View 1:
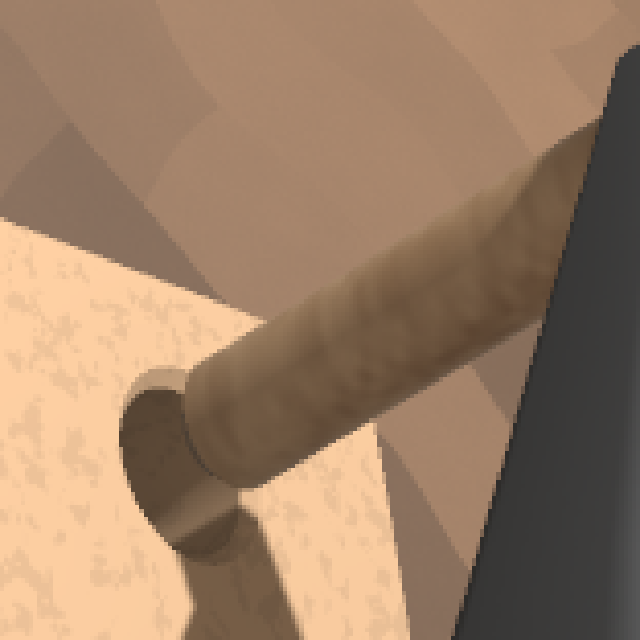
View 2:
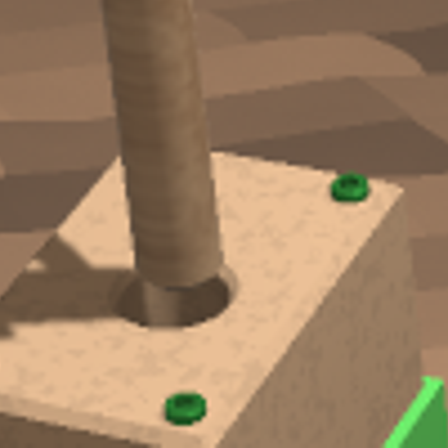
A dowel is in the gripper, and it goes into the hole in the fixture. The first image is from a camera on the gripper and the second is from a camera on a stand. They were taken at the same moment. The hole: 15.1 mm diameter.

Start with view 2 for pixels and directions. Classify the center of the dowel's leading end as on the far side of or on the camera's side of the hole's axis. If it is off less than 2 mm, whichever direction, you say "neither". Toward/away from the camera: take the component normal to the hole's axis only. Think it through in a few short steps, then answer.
View 2: tip at (181, 274), hole at (173, 290)
View 1: tip at (212, 434), hole at (192, 463)
Let g be the gap along the axis, d the offset away from view 2's camera, and s the offset to the right in view 2
s ≈ 1.2 mm
In view 2 it looks 2.0 mm out along the axis: 0.83 g + 0.56 d = 2.0
In view 1 it looks 2.5 mm out along the axis: 0.81 g - 0.58 d + 0.02 s = 2.5
Solving: g = 2.7 mm, d = -0.5 mm
=> neither

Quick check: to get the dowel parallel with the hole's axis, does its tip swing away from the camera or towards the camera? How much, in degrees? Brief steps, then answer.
If it were straight, the dowel would be seen about 56° from end-on
It's seen about 56° from end-on
Its tail end leans 56 - 56 = 0°
=> 0°
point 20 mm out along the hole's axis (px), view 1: (369, 356)
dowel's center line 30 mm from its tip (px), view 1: (482, 271)
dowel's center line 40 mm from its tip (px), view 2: (148, 16)
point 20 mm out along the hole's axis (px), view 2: (157, 163)
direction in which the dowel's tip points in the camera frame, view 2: [0.13, 0.92, 0.38]
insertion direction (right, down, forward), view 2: [0.13, 0.92, 0.38]
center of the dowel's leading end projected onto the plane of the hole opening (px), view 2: (183, 291)
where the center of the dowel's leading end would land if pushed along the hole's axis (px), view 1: (189, 448)

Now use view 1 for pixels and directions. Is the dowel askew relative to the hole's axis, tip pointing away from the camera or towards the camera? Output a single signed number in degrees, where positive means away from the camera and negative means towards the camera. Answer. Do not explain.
0
